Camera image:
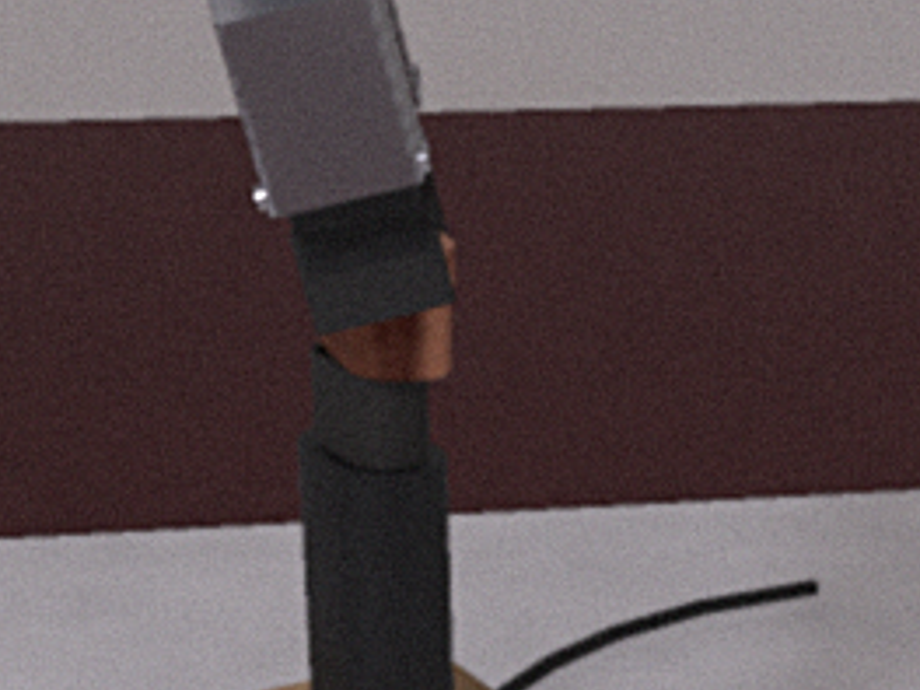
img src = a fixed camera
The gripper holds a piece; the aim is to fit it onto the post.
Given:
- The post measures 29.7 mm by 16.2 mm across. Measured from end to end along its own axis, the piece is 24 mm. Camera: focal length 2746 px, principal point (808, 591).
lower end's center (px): (386, 356)
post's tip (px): (368, 356)
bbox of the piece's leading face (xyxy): [323, 331, 451, 382]
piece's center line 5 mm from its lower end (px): (387, 331)
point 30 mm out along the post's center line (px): (362, 204)
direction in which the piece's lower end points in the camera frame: [-0.07, 0.93, 0.36]
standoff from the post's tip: 0.7 mm
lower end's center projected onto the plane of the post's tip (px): (387, 359)

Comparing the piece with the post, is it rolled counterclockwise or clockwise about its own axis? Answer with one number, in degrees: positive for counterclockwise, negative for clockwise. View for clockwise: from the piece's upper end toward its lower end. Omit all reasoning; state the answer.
-8

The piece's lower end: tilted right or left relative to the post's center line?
left

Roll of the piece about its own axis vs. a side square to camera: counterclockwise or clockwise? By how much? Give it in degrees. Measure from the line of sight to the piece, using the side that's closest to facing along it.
counterclockwise, 18°

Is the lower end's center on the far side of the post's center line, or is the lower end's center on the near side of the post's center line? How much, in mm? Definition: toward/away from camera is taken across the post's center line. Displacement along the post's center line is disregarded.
Hard to tell from this view: somewhere between 10.0 mm to the near side and 0.0 mm. I'd look again from closer, or from another side.

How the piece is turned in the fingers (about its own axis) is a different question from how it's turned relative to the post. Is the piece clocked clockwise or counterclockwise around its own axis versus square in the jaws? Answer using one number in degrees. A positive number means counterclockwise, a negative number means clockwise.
18

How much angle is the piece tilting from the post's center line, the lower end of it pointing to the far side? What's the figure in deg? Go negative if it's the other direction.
0
